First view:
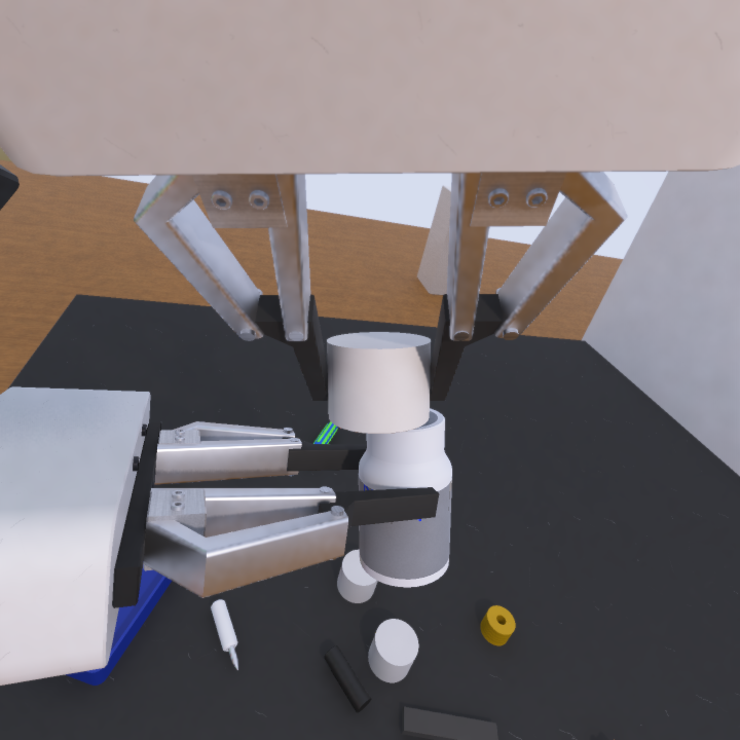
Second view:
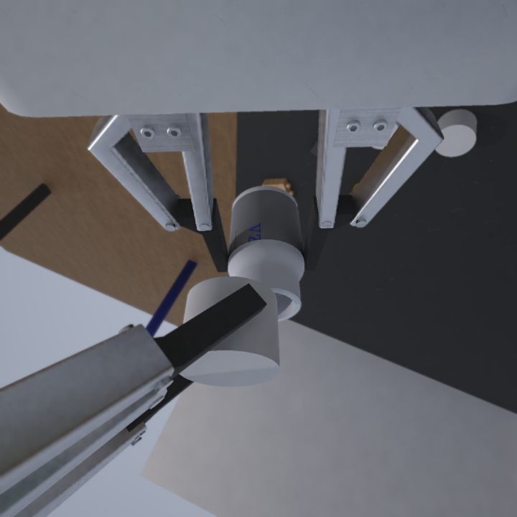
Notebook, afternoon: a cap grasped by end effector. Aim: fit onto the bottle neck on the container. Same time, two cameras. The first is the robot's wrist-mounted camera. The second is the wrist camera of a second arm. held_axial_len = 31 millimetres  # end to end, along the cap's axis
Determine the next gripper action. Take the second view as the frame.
Move the cap 16.8 mm to the right and 18.8 mm away from the viewer. Then guide it straight on.
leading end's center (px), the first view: [378, 415]
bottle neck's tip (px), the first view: [405, 416]
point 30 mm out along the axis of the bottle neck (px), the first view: [406, 352]
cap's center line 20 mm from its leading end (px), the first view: [378, 368]
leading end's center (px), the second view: [232, 301]
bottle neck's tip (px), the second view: [266, 307]
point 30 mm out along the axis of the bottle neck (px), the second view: [267, 365]
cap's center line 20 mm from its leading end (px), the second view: [230, 343]
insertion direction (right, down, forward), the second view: [0.00, -0.77, 0.64]
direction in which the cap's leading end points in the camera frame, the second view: [0.00, -0.77, 0.64]
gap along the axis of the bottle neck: 7.8 mm
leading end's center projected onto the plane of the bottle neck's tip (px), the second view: [233, 287]
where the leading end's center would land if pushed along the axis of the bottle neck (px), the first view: [378, 434]

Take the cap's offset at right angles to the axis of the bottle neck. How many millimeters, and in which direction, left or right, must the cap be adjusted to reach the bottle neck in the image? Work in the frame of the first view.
11.5 mm, right

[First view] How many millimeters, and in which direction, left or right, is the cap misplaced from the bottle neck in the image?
11.5 mm, left
